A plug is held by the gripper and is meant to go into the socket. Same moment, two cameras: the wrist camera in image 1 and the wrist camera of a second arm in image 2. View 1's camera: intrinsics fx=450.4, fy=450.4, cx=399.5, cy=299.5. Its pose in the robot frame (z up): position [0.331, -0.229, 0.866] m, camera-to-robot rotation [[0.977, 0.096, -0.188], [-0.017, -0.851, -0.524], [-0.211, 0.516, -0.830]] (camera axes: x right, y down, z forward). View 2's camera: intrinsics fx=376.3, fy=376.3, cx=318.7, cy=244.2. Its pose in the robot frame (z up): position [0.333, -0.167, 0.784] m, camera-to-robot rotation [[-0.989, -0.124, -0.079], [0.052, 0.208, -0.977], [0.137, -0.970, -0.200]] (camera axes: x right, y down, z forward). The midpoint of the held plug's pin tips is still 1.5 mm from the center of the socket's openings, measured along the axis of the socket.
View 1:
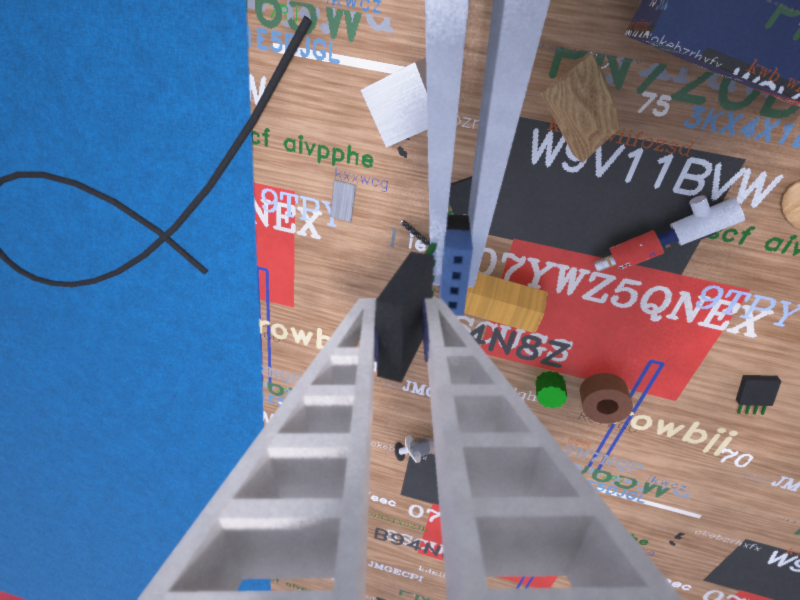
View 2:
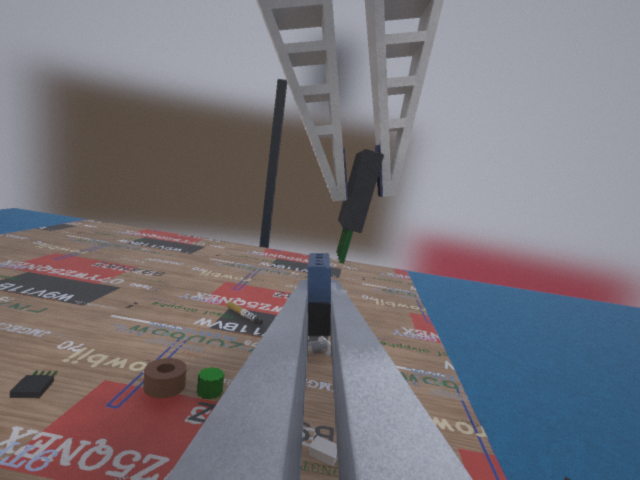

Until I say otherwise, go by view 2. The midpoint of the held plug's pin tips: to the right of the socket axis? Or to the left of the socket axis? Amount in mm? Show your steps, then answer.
Leading end at (339, 257), socket at (319, 259)
Gap along the axis ≈ 1.5 mm
Pushed straight in, it lands at (339, 262)
Its miss has a component of 20.5 px right
Scale that way ≈ 2.92 px/mm
Offset = 20.5 / 2.92 = 7.0 mm
Answer: Right, 7.0 mm
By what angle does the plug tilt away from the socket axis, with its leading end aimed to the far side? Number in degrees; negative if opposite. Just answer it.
0
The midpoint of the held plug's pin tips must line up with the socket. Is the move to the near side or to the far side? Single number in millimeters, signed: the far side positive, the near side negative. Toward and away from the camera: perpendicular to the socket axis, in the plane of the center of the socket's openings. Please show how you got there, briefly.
View 2: leading end at (339, 257), socket at (319, 259)
View 1: leading end at (432, 269), socket at (455, 283)
Let g be the gap along the axis, d the offset away from view 2's camera, and s the offset to the right in view 2
s ≈ 7.0 mm
In view 2 it looks 0.4 mm out along the axis: 0.98 g + 0.21 d - 0.01 s = 0.4
In view 1 it looks -4.2 mm out along the axis: 0.52 g + 0.84 d - 0.14 s = -4.2
Solving: g = 1.5 mm, d = -4.8 mm
Answer: 4.8
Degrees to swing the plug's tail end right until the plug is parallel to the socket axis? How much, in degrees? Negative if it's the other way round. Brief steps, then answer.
Leading end at (339, 257)
30 mm back along its center line: (364, 169)
If it were straight, that would be at (340, 166)
The difference has a component of 24.1 px right
At about 3.12 px/mm, that's 24.1 / 3.12 = 7.7 mm
Its tail end leans asin(7.7 / 30) = 15° that way, so its leading end points left
Answer: -15
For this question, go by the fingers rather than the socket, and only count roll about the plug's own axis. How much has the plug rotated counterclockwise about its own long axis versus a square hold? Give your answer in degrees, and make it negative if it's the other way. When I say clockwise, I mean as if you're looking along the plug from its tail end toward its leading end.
0
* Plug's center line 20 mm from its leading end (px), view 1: (410, 307)
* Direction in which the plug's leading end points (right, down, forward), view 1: [0.33, -0.52, 0.79]
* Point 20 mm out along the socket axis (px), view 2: (319, 201)
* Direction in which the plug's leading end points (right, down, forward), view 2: [-0.26, 0.95, 0.17]
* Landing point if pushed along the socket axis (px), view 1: (432, 267)
